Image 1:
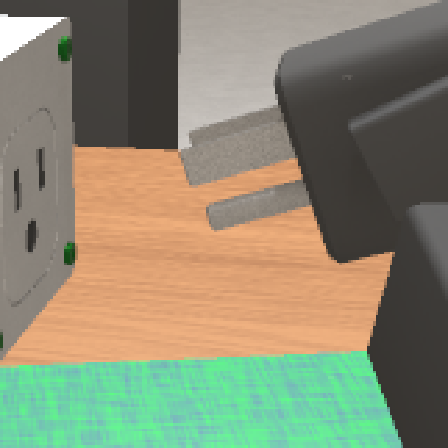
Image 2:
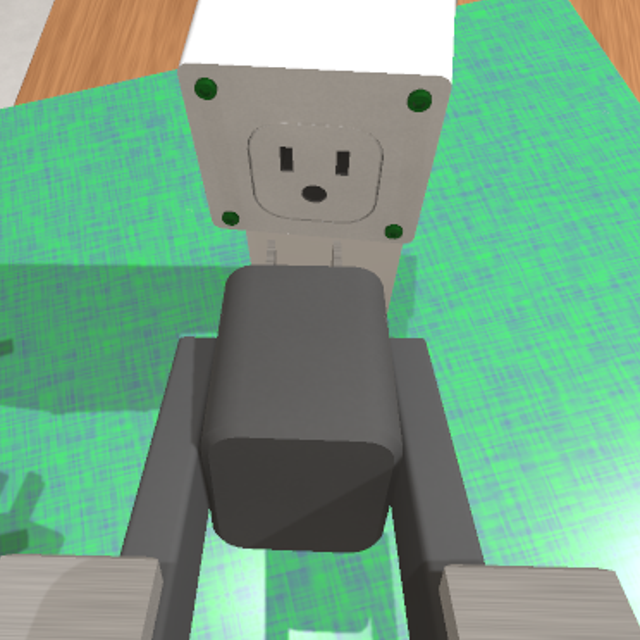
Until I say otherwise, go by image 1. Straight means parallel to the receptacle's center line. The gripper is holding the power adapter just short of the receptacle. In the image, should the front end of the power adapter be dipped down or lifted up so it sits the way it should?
up

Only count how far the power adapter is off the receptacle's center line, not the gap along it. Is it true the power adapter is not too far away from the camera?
Yes

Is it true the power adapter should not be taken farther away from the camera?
No

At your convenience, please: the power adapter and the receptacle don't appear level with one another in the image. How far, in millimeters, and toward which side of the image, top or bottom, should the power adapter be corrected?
Toward the bottom, 5.5 mm

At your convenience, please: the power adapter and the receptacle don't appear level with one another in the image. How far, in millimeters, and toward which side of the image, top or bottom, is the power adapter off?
Toward the top, 5.5 mm

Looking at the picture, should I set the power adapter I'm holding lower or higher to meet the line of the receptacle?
lower
